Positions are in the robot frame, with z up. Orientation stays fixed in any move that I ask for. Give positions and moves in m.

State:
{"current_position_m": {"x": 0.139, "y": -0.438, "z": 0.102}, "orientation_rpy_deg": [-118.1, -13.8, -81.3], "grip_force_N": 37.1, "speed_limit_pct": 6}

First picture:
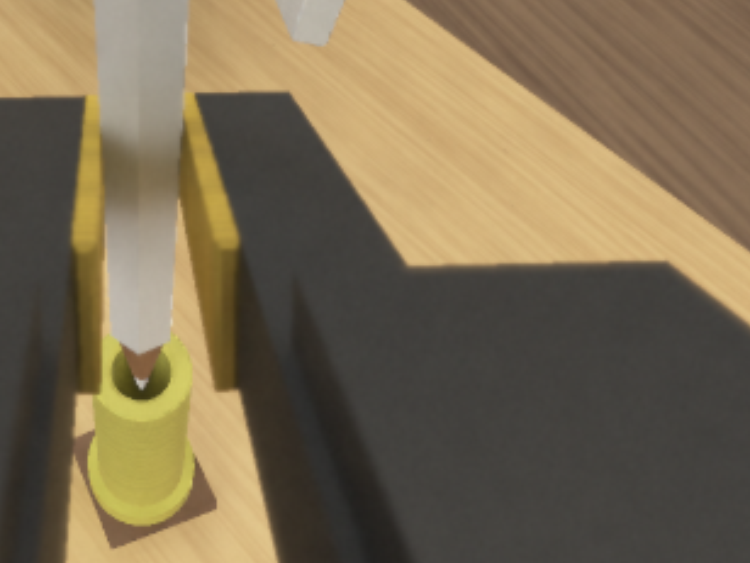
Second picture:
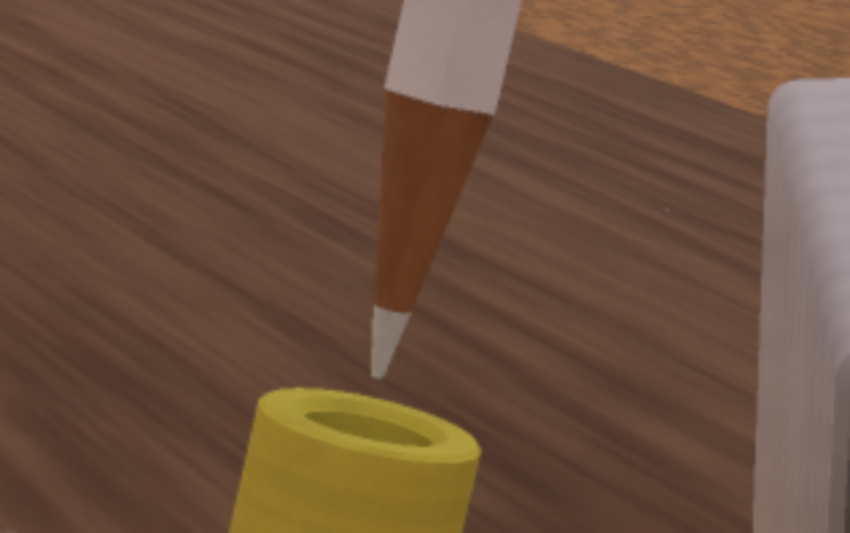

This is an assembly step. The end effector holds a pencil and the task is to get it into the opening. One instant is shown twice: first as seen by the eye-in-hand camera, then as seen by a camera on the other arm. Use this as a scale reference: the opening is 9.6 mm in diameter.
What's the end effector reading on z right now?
0.102 m
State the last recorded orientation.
[-118.1, -13.8, -81.3]
